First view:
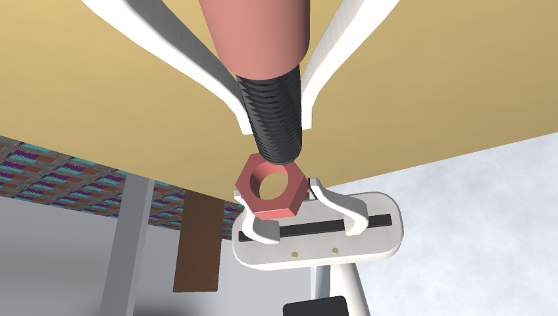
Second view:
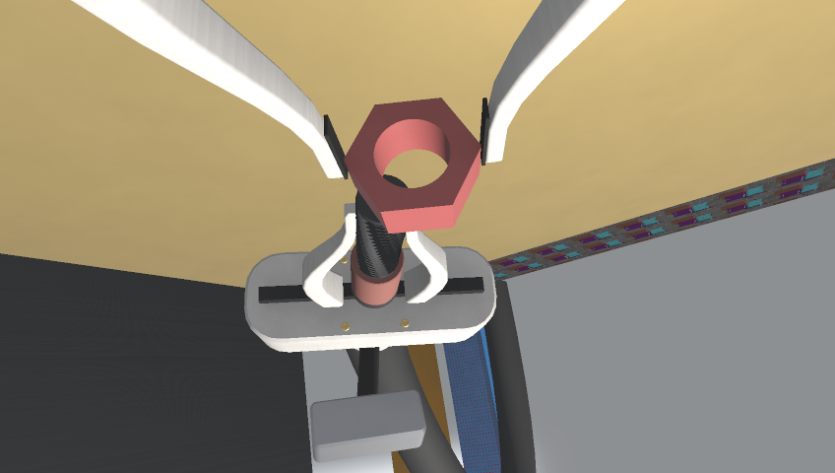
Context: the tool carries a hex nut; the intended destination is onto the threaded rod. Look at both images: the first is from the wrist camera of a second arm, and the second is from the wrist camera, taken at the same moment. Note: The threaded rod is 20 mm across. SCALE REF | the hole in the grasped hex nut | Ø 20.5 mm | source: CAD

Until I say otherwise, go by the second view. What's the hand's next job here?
Swing the hex nut's rear end 10 degrees to the right and 2 degrees away from the viewer, pivoting on its leading end. Move the hex nut 9.3 mm to the left and 4.5 mm away from the viewer. Then slide it straight on.
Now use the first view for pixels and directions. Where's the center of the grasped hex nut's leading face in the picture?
(268, 180)
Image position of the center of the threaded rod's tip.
(280, 145)
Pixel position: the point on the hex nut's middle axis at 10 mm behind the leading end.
(273, 185)
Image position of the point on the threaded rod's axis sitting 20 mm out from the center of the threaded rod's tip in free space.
(282, 162)
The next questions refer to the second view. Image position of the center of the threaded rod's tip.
(384, 198)
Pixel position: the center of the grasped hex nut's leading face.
(416, 180)
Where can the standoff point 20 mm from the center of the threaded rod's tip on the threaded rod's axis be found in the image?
(387, 172)
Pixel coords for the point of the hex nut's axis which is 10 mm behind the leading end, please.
(414, 164)
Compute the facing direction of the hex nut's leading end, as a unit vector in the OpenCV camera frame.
[0.07, 0.33, 0.94]
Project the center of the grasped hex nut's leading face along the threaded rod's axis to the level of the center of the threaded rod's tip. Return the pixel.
(408, 215)
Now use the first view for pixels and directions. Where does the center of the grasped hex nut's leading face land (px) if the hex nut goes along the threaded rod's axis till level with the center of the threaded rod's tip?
(262, 160)
